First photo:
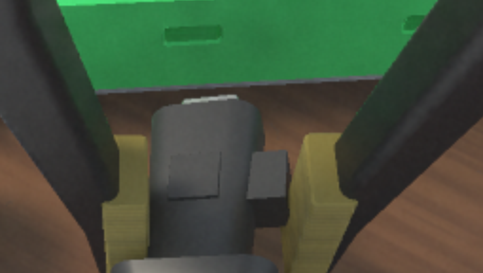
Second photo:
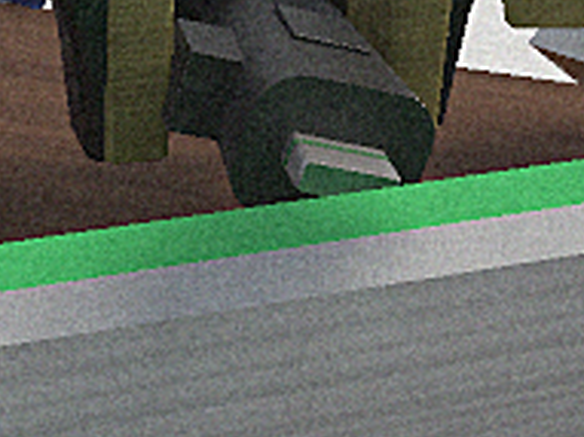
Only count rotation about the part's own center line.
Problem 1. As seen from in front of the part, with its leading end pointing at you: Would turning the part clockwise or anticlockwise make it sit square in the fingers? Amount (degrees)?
Anticlockwise, 15.6°
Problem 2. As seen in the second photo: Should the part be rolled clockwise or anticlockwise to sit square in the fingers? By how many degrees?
Anticlockwise, 15.6°
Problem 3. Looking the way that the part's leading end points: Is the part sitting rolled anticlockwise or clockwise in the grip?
Anticlockwise
